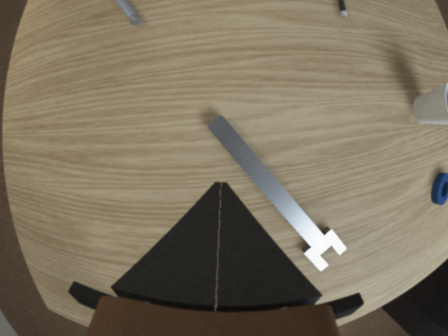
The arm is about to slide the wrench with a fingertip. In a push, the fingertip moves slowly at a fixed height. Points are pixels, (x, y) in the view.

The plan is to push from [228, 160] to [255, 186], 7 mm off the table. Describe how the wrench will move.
It slides along with almost no turn.
